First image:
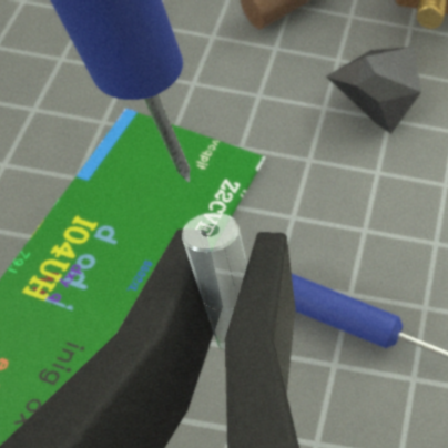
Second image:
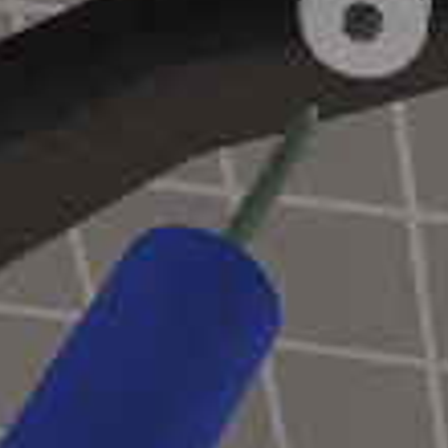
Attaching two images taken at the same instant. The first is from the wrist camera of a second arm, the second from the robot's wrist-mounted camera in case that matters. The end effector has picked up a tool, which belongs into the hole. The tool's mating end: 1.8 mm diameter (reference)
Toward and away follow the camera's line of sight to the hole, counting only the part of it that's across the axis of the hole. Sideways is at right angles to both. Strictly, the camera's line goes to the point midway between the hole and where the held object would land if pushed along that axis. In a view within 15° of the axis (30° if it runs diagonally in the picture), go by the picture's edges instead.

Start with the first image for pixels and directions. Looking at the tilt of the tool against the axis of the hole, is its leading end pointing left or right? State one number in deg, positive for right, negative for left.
5

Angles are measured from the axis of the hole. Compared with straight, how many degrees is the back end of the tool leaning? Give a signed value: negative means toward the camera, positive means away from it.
-12°

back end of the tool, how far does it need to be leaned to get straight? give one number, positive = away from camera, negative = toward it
+12°

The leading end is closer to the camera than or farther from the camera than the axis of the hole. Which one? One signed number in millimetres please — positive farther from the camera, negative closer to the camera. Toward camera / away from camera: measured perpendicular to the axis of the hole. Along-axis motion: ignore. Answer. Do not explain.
-1.8

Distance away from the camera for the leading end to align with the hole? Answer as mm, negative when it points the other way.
1.8
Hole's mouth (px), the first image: [210, 230]
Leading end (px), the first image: [188, 181]
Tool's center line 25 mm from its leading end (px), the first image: [128, 44]
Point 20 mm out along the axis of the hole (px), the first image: [180, 125]
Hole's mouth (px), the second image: [362, 22]
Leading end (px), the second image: [315, 107]
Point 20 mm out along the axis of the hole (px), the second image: [334, 171]
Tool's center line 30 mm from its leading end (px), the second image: [150, 378]
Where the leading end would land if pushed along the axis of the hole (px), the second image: [333, 23]
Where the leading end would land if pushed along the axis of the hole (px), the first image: [205, 239]
